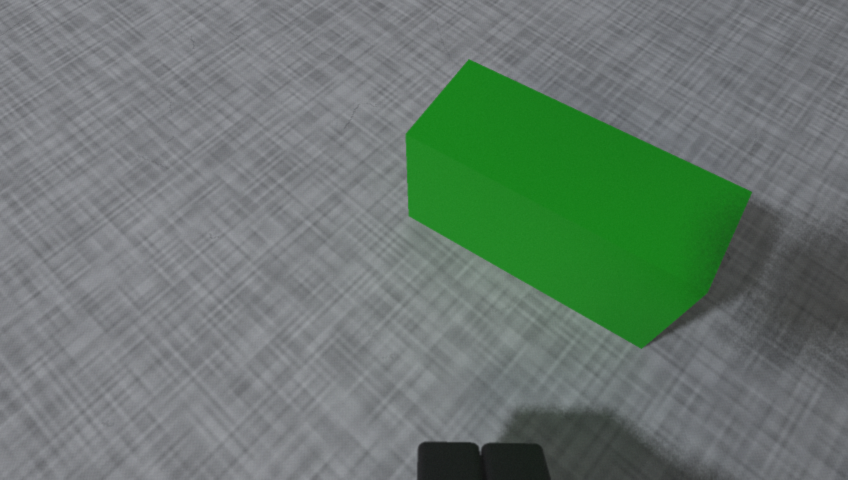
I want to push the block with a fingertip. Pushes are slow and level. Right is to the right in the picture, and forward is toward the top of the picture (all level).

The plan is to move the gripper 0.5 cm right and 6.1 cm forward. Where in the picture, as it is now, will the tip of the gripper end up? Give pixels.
(489, 180)

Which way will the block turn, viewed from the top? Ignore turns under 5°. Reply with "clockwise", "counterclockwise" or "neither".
clockwise
